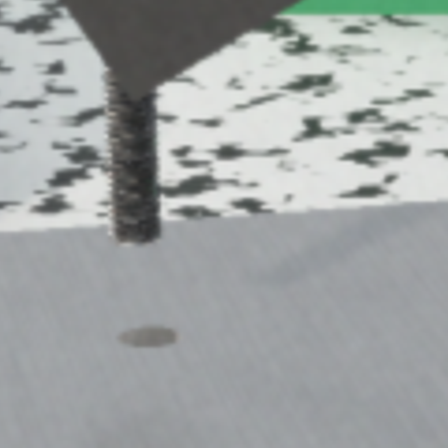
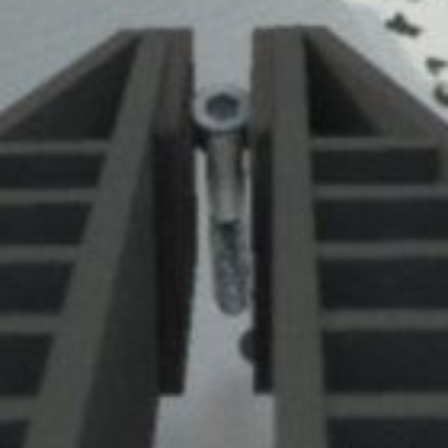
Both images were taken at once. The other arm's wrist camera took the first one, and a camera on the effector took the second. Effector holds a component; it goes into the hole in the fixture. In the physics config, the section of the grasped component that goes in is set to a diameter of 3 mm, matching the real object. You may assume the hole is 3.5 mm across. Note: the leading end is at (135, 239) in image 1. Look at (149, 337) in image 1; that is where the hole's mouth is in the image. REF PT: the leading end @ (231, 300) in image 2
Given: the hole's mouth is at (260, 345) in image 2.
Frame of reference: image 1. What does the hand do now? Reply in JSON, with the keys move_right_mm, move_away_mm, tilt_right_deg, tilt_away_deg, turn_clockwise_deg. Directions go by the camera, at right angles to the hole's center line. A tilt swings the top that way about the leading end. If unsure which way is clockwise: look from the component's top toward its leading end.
{"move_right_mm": 0.6, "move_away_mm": 2.0, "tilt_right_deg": 1, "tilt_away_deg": 0, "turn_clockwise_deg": 0}
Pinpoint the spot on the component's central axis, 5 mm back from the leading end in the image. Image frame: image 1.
(132, 150)
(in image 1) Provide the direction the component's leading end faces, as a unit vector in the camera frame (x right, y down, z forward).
[0.02, 0.98, 0.22]
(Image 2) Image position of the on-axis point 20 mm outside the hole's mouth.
(254, 194)
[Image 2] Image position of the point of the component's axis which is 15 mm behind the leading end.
(225, 181)
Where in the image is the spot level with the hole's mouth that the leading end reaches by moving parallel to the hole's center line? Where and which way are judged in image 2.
(234, 344)
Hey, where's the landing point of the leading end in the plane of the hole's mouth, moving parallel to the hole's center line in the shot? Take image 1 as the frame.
(138, 348)
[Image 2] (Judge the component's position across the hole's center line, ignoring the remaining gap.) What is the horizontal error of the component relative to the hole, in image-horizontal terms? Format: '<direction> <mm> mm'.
left 2 mm
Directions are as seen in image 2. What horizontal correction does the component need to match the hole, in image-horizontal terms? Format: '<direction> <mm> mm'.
right 2 mm
